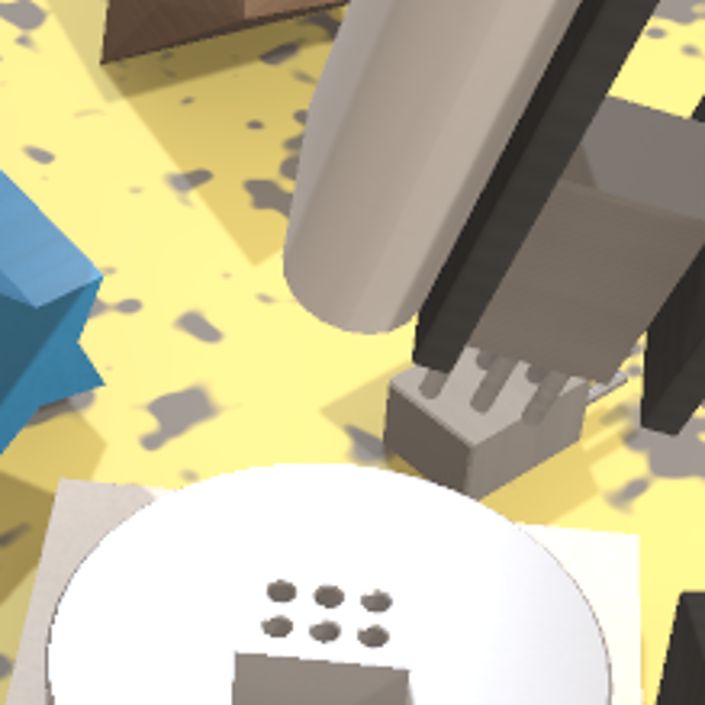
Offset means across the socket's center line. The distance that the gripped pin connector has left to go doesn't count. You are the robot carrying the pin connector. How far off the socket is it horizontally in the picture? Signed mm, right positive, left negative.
+8.8 mm

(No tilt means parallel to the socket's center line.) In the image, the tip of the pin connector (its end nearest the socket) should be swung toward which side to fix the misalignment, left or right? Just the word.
right

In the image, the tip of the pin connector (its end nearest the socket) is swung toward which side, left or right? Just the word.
left

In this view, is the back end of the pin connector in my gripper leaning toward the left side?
No

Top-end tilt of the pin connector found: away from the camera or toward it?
The top end is tilted 11° toward the camera.

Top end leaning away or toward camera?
toward

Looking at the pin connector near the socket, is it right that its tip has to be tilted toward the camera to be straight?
Yes
